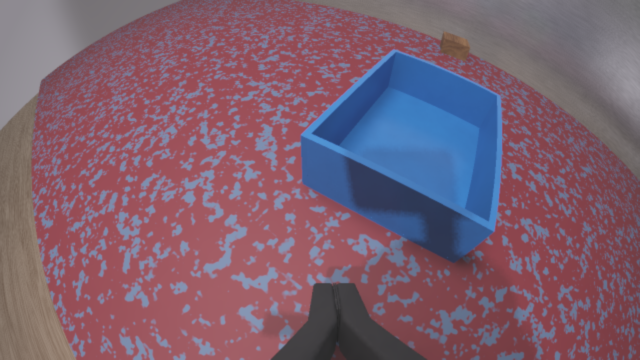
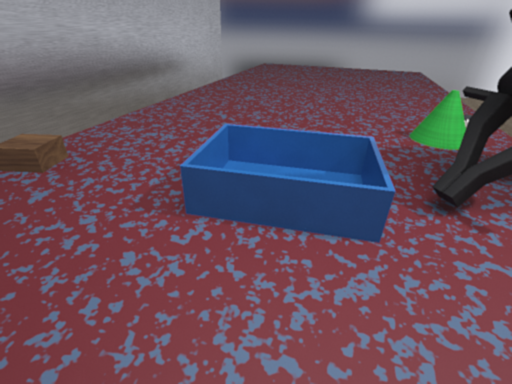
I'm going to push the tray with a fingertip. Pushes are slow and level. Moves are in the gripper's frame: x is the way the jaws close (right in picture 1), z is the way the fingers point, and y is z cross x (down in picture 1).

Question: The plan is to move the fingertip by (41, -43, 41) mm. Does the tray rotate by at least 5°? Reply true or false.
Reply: false
